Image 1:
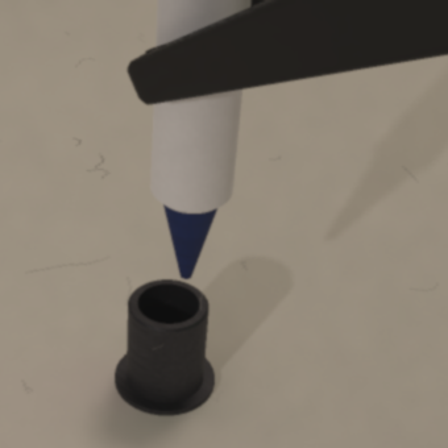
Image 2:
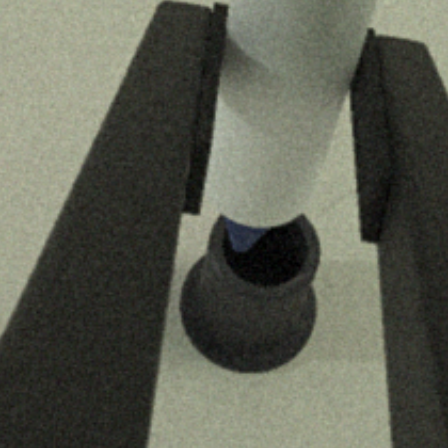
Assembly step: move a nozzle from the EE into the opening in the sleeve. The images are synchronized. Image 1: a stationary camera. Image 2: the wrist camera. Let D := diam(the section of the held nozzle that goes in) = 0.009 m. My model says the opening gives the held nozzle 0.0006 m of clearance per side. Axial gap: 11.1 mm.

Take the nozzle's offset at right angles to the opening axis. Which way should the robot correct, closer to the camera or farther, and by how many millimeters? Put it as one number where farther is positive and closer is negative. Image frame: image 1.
+6.3 mm

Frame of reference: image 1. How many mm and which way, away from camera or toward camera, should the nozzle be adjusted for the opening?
6.3 mm away from the camera.

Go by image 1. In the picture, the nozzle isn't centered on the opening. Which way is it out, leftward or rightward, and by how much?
Rightward, 2.5 mm

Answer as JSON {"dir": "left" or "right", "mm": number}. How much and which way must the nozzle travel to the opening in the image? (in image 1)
{"dir": "left", "mm": 2.5}

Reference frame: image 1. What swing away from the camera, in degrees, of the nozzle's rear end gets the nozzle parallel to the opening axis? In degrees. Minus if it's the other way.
0
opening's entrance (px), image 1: (168, 303)
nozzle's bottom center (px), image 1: (186, 275)
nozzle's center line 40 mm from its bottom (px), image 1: (201, 37)
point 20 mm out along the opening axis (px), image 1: (173, 203)
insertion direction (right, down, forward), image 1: [-0.05, 0.72, 0.70]
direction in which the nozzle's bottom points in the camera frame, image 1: [-0.05, 0.71, 0.70]
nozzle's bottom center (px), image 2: (240, 244)
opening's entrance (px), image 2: (265, 246)
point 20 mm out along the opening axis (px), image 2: (288, 163)
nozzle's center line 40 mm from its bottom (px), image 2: (291, 44)
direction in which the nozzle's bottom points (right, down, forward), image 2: [-0.14, 0.60, 0.79]
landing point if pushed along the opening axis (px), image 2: (229, 287)
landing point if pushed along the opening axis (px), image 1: (182, 329)
